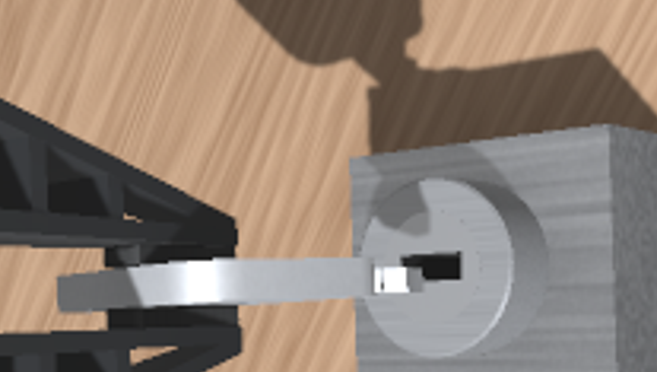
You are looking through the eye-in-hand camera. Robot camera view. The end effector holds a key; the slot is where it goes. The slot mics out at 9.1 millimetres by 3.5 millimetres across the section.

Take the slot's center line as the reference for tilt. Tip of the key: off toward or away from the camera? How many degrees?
Toward, 7°
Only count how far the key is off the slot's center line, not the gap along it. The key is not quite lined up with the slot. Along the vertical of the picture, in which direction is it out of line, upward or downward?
Downward
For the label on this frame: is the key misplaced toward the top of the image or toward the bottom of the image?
Bottom
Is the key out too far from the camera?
No
